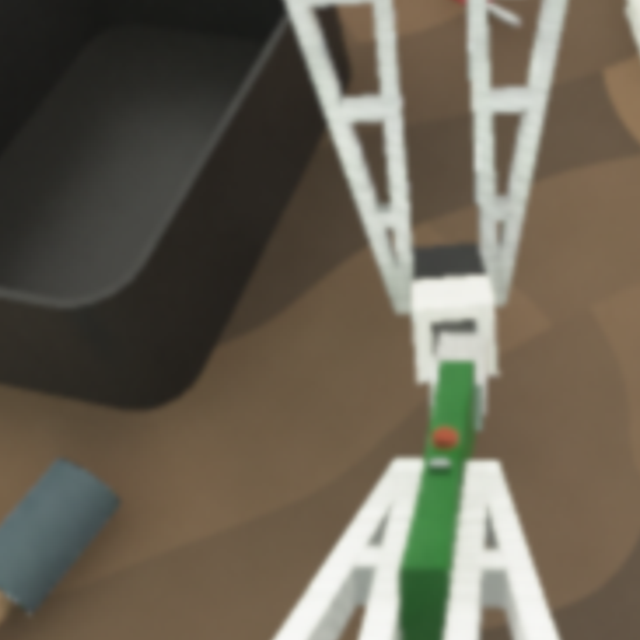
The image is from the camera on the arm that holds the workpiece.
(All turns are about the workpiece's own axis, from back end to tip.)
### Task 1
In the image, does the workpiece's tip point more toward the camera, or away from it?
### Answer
Away
